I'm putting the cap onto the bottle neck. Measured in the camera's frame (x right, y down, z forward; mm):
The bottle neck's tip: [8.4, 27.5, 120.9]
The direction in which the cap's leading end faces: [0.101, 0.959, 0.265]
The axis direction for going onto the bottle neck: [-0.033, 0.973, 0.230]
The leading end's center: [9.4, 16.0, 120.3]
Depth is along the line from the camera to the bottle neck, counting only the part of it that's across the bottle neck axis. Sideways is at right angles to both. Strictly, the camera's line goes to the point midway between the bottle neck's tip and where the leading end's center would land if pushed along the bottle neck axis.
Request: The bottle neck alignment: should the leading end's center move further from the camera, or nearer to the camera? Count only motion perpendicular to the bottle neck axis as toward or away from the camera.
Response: Nearer

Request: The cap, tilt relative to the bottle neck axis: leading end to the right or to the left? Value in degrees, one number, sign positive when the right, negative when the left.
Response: 7

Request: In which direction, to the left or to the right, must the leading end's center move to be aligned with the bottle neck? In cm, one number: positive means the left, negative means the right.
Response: 0.04

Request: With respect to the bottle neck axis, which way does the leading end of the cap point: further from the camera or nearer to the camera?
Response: Further
